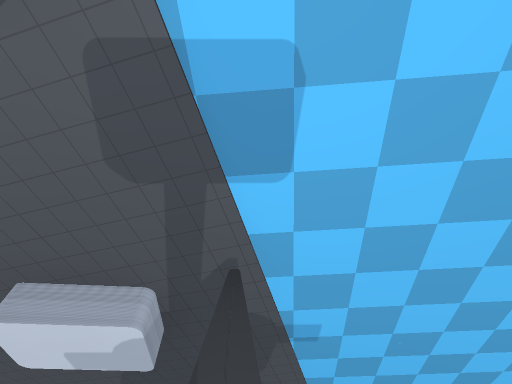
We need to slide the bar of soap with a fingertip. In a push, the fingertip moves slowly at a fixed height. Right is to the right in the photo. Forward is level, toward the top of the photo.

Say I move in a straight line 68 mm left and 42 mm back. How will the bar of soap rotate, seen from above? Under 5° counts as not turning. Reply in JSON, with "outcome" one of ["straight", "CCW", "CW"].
{"outcome": "straight"}

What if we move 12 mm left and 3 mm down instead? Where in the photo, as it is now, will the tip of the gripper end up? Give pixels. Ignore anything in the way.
(209, 265)

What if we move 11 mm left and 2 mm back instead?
(213, 273)
